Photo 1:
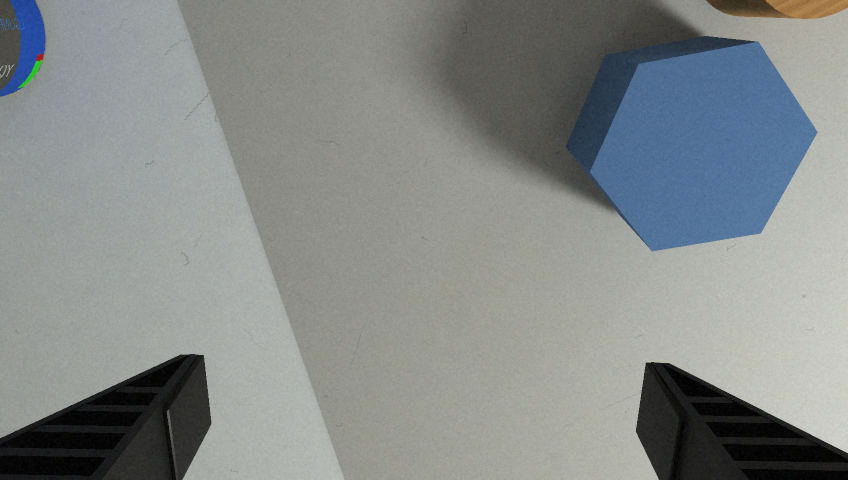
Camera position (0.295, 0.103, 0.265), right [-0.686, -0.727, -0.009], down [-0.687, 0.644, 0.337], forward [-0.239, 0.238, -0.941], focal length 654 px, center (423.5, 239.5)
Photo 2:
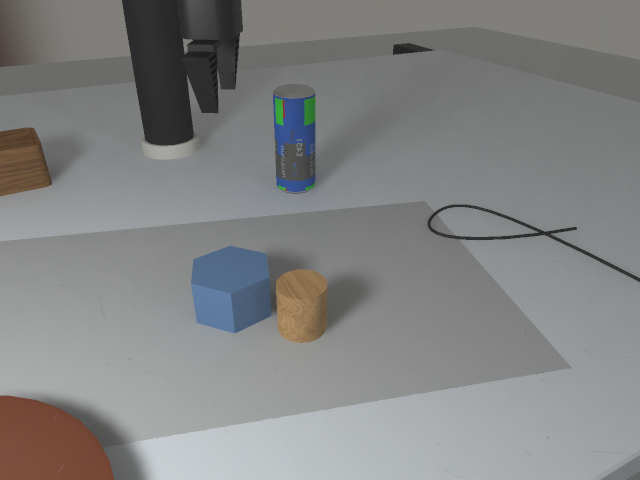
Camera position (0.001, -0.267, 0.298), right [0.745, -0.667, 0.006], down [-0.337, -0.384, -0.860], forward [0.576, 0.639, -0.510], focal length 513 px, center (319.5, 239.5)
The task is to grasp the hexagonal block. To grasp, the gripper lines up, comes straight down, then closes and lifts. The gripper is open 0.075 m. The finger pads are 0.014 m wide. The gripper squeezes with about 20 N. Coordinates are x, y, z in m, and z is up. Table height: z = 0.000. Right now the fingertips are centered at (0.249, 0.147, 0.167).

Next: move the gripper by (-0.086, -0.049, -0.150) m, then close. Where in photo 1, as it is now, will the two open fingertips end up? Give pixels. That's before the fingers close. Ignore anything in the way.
(570, 247) and (756, 250)

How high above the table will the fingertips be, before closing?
0.017 m

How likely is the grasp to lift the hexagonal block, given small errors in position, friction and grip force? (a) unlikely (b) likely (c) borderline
a

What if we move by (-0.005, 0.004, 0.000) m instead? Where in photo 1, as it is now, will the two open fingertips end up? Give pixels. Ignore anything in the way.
(214, 422) and (637, 430)

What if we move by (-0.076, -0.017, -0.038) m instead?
(531, 457) and (831, 463)

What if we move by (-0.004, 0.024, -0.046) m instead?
(217, 354) and (518, 360)
